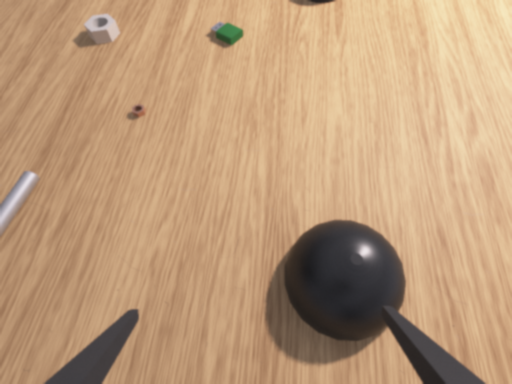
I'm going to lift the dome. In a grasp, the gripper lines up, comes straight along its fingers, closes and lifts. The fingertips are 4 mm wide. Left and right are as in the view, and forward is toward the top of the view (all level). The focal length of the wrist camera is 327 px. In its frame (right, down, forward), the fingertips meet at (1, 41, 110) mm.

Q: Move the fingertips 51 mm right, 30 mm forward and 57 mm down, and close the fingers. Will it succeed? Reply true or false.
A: false
